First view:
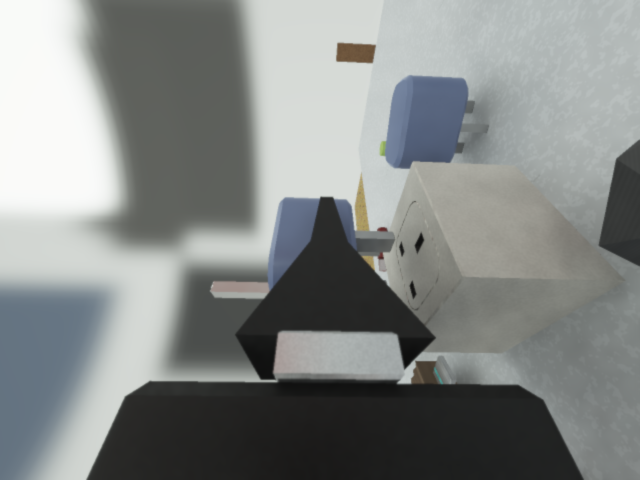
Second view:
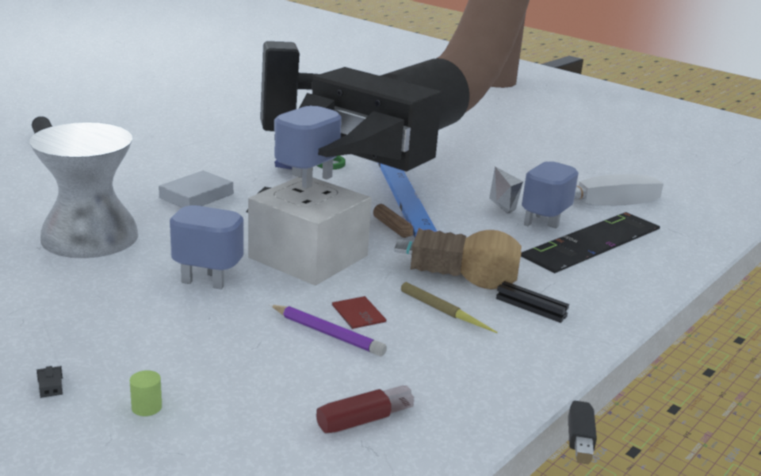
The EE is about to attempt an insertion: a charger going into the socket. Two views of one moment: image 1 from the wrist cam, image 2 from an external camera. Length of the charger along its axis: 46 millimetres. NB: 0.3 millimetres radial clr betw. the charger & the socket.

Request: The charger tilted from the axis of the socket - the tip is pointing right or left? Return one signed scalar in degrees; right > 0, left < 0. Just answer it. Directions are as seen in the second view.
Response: 0

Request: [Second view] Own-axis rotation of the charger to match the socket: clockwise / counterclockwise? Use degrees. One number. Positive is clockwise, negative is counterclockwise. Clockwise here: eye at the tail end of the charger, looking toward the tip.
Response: 0
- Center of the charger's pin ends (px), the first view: x=387, y=254
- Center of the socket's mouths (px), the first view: x=413, y=254
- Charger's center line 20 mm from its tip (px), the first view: x=340, y=252
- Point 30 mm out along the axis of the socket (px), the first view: x=342, y=252
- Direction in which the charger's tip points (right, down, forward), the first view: [1.00, 0.03, 0.03]
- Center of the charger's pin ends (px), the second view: x=306, y=178
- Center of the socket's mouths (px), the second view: x=306, y=193
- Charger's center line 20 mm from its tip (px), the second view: x=307, y=151
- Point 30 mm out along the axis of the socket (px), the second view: x=307, y=152
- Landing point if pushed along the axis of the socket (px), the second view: x=306, y=193
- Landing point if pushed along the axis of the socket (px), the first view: x=413, y=254
